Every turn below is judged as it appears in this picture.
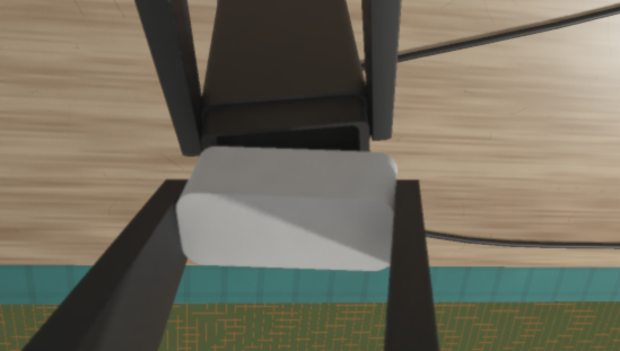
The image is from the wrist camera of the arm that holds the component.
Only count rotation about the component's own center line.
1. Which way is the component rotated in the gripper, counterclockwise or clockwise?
Clockwise
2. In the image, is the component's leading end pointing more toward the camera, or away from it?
Away
